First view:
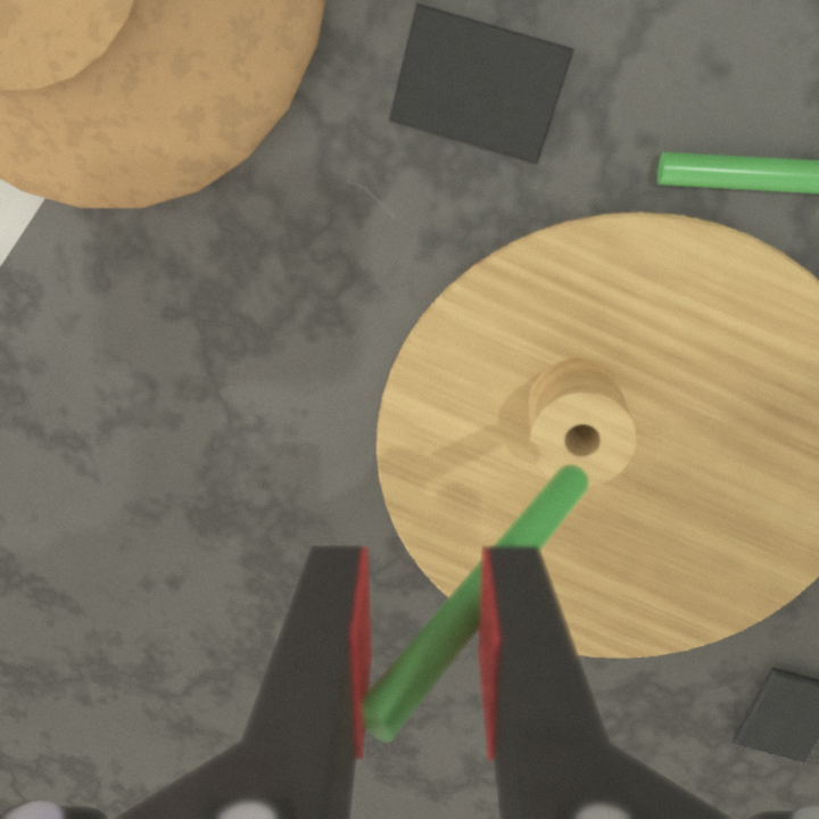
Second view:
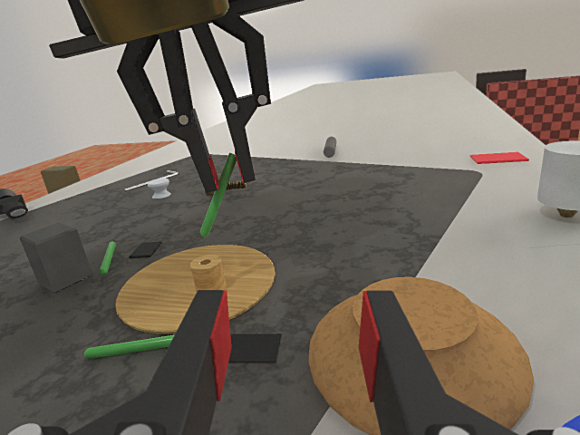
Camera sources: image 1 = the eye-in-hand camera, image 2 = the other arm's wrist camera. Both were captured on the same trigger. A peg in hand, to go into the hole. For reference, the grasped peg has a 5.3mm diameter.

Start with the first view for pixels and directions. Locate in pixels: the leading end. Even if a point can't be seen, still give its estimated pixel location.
[578, 472]

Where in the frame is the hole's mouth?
[582, 440]

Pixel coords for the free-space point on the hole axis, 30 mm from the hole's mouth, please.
[600, 532]

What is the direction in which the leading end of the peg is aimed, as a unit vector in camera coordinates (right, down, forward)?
[0.59, -0.50, 0.63]

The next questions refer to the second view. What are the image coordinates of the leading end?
[203, 236]

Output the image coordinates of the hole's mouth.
[205, 261]

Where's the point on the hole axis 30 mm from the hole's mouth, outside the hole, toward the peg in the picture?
[195, 214]

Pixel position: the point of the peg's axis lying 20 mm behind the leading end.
[215, 203]

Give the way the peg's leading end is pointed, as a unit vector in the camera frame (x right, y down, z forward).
[-0.36, 0.93, 0.07]

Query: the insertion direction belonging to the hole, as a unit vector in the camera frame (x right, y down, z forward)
[0.11, 0.92, 0.38]

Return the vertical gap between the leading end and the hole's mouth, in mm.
17

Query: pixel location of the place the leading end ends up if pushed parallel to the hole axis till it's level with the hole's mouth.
[209, 263]

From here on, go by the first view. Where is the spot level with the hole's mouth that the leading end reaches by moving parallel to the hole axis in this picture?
[571, 426]

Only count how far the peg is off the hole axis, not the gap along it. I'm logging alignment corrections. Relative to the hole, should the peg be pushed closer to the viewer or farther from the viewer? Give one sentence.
It should be pushed farther from the viewer.

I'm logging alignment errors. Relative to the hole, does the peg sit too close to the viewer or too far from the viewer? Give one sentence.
It sits too close to the viewer.

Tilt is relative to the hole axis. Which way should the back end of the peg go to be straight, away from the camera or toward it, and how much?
Toward the camera, 7 degrees.

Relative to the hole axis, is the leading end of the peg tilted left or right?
Right

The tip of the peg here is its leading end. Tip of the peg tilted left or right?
Right

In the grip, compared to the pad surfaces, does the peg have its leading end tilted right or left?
Right
